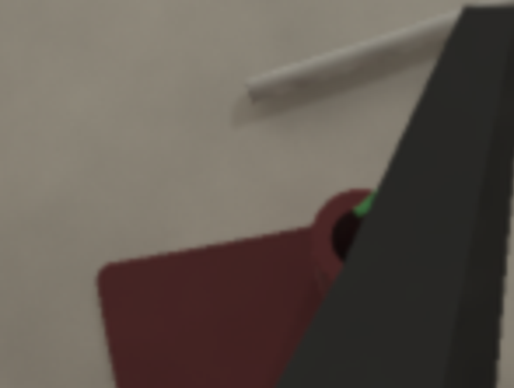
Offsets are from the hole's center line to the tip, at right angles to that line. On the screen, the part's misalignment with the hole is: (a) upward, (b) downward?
(a) upward

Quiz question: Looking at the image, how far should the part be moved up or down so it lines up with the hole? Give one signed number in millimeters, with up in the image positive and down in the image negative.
-3 mm

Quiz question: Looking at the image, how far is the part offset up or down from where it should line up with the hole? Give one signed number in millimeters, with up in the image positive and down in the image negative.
+3 mm

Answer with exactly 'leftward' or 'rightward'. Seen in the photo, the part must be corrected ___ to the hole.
rightward

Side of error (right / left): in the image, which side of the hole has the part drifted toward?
Left

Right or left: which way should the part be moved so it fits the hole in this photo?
right
